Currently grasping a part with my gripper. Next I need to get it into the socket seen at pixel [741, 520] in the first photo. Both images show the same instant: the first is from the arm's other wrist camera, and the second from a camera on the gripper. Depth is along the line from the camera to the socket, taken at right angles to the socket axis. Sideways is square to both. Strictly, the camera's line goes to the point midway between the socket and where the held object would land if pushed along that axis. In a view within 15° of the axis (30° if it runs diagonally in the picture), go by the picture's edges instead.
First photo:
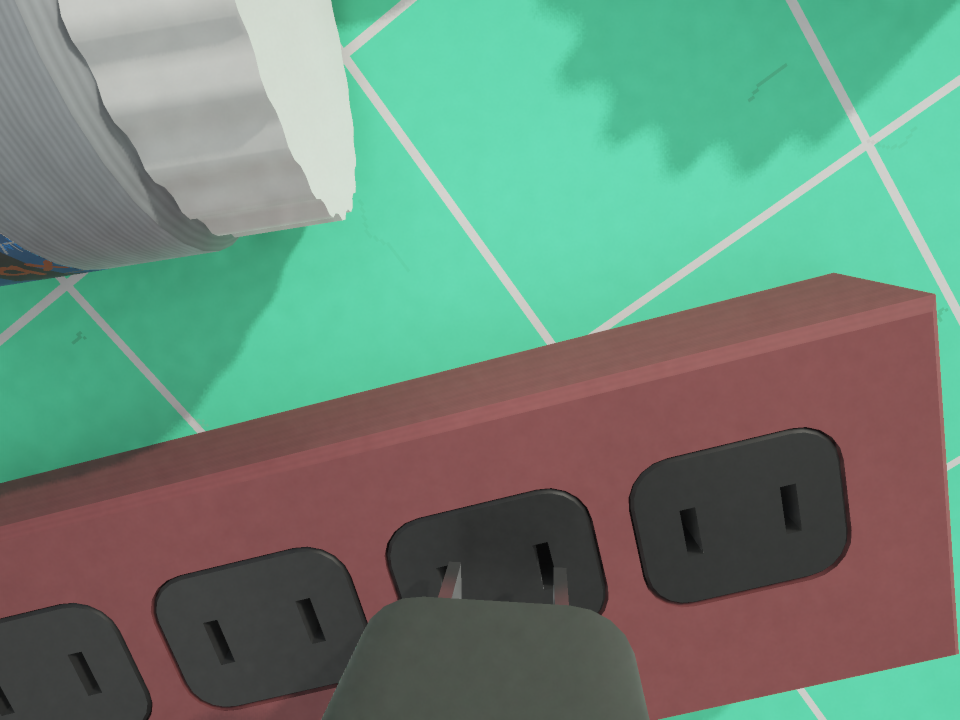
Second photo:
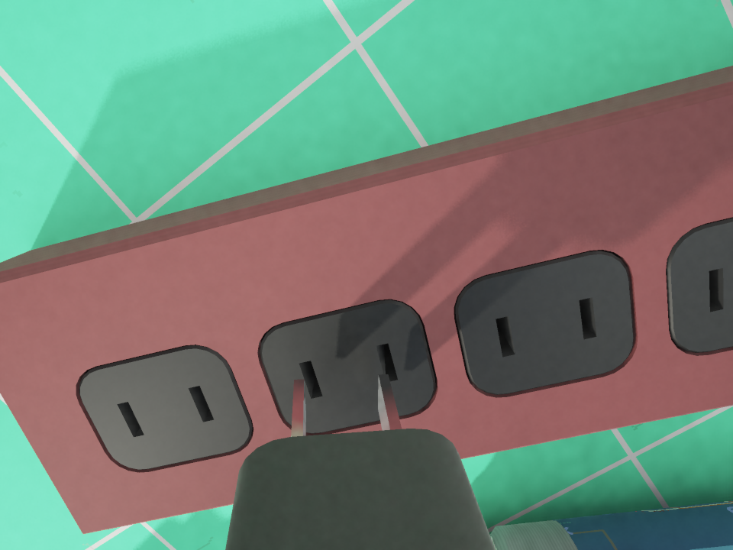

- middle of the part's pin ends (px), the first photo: [507, 587]
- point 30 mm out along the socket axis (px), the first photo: [898, 708]
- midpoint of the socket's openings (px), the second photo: [165, 412]
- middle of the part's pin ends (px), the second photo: [341, 392]
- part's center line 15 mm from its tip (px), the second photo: [348, 466]
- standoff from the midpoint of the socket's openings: 4.0 mm
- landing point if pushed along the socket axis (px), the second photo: [343, 378]
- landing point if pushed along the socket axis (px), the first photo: [505, 568]
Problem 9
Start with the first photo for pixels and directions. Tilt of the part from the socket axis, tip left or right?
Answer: right
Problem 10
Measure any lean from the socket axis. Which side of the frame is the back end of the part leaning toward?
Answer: Left
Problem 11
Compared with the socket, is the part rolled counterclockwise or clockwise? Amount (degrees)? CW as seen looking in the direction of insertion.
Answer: 14.4° clockwise
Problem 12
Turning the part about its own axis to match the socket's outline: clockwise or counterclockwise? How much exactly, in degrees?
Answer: 14.4° counterclockwise
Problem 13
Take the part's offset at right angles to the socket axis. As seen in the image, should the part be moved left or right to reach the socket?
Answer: Right
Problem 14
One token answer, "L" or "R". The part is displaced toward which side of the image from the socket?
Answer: L
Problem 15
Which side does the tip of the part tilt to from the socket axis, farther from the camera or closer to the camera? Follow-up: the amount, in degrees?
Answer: 7.3° farther
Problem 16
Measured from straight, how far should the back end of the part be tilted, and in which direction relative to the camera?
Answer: 7.3°, away from the camera
